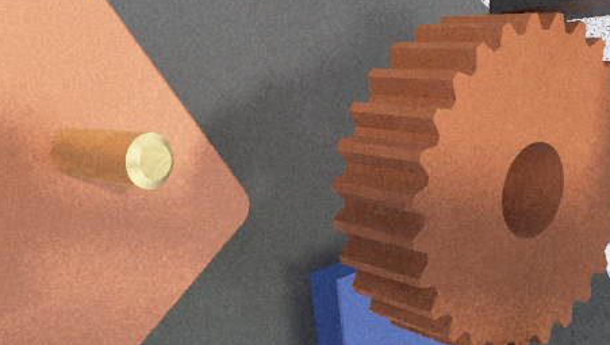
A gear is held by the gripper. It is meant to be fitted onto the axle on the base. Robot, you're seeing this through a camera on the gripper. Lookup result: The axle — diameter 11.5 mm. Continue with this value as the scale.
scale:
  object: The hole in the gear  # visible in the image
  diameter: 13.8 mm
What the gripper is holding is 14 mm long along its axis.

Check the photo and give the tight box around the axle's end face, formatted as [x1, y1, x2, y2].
[139, 143, 171, 180]
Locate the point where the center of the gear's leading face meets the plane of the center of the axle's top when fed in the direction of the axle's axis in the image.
(231, 155)
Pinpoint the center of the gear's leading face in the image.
(449, 176)
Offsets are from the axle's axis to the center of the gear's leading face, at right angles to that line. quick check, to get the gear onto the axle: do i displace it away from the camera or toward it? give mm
toward the camera, 19 mm
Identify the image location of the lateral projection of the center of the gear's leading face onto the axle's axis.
(360, 186)
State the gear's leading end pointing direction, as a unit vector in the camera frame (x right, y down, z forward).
[-0.50, -0.16, 0.85]
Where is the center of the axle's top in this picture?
(155, 161)
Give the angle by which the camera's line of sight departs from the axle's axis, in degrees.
33°
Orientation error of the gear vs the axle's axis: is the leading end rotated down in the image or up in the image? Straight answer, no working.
Up
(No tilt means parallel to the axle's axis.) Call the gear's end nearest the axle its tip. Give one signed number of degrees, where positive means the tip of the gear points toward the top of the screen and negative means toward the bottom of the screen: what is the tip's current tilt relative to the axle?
3
